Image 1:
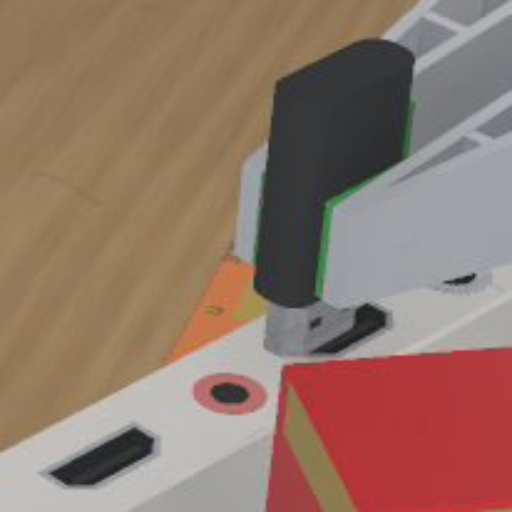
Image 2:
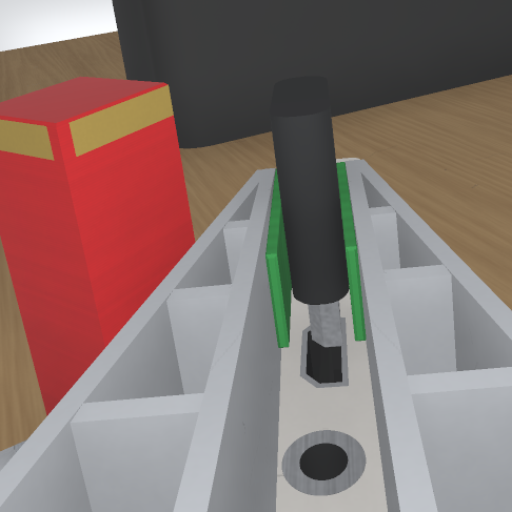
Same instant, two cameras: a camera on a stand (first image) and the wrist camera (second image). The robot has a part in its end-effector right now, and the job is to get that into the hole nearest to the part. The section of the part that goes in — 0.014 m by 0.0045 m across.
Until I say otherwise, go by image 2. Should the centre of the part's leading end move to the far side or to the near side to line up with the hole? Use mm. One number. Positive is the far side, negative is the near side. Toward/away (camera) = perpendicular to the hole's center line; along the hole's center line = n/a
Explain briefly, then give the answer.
Image 2: tip at (326, 320), hole at (324, 350)
Image 1: tip at (313, 336), hole at (344, 331)
Let g be the gap along the axis, d the offset away from image 2's camera, and s the offset to the right in image 2
s ≈ 0.9 mm
In image 2 it looks 4.4 mm out along the axis: 0.81 g + 0.58 d = 4.4
In image 1 it looks -1.0 mm out along the axis: 0.85 g - 0.45 d + 0.28 s = -1.0
Solving: g = 1.5 mm, d = 5.5 mm
So: -5.5

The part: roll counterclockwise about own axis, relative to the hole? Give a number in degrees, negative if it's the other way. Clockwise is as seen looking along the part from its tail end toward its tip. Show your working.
Across its tip, its midline runs from (312, 322) to (340, 319)
Matched to the hole, that would run from (312, 321) to (340, 319)
So it's rolled about 1° counterclockwise
So: 1

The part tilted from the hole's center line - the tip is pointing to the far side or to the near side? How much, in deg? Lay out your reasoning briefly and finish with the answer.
Tip at (326, 320)
30 mm back along its center line: (305, 140)
If it were straight, that would be at (305, 140)
The difference has a component of 0.0 px to the far side
At about 2.28 px/mm, that's 0.0 / 2.28 = 0.0 mm
Its tail end leans asin(0.0 / 30) = 0° that way
So: 0 degrees
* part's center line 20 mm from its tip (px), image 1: (330, 195)
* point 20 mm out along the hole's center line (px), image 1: (362, 192)
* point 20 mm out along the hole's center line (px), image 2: (309, 229)
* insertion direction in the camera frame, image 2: [0.11, 0.95, 0.29]
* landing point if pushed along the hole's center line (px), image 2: (327, 328)
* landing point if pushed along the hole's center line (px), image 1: (312, 345)

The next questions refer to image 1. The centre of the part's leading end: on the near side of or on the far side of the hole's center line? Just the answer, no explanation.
near side
